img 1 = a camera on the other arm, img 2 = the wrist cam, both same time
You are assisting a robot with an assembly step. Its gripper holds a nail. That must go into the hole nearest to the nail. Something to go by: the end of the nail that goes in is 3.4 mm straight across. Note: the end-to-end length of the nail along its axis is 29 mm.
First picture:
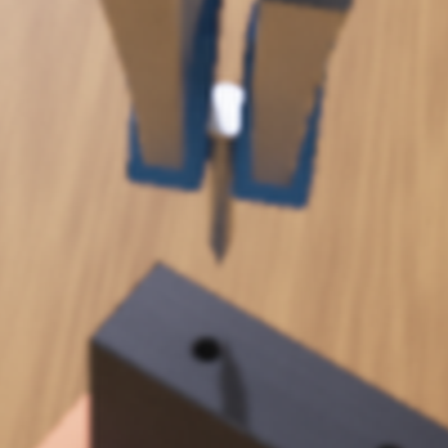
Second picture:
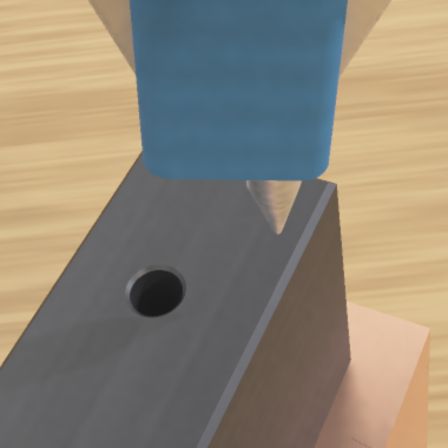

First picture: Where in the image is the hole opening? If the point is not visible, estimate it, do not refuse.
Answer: (206, 349)
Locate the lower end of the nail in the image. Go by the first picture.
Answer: (219, 264)
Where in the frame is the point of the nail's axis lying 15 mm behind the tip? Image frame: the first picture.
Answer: (222, 187)
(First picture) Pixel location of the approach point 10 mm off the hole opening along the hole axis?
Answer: (209, 302)
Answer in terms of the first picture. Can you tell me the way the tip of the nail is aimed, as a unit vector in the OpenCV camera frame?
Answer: [-0.03, 0.71, 0.70]
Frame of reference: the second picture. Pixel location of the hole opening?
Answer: (155, 290)
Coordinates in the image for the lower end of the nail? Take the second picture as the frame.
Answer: (277, 230)
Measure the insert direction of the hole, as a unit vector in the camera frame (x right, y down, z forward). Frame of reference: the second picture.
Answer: [0.11, 0.68, 0.72]
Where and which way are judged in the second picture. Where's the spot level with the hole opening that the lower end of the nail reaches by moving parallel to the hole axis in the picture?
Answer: (285, 281)
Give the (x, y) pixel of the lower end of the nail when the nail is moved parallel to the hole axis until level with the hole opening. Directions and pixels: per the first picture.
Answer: (217, 292)
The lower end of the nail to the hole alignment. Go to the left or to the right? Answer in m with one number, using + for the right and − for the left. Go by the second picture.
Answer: -0.009
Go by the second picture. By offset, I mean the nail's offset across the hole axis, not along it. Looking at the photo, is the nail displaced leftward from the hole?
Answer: No
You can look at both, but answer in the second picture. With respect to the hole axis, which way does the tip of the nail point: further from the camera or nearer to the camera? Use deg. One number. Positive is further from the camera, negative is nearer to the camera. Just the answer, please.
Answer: -1
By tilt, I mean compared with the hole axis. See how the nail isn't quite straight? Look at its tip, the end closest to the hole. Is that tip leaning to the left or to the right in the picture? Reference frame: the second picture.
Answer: Left
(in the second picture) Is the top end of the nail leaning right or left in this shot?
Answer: Right.
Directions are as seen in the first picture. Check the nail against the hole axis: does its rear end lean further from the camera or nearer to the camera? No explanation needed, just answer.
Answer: Further
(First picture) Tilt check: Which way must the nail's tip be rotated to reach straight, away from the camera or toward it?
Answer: The tip must be rotated 3° away from the camera.
